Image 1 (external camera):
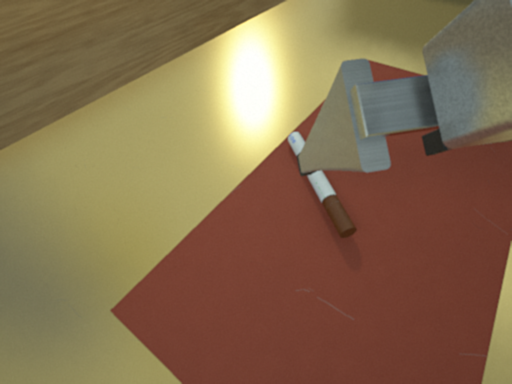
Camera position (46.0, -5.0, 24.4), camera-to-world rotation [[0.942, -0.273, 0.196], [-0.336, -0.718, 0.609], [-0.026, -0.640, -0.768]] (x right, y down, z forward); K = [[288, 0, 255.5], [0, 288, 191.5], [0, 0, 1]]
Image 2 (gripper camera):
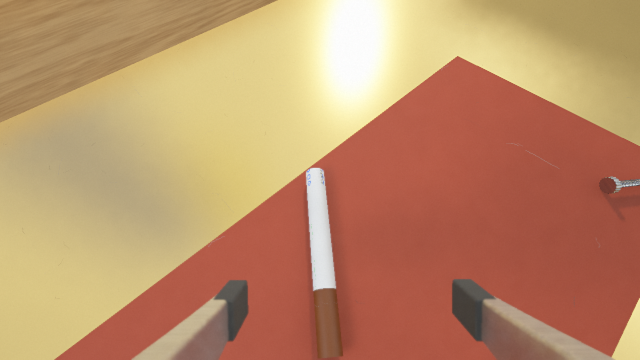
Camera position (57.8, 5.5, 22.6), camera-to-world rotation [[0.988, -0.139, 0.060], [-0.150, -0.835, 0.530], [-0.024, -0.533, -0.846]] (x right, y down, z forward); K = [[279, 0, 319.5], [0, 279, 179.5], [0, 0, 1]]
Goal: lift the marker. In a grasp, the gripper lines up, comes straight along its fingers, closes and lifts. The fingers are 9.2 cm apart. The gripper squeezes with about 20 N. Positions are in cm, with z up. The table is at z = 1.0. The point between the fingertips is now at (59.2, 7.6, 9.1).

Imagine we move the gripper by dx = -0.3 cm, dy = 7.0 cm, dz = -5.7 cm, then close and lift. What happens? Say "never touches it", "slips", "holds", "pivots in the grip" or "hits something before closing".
never touches it
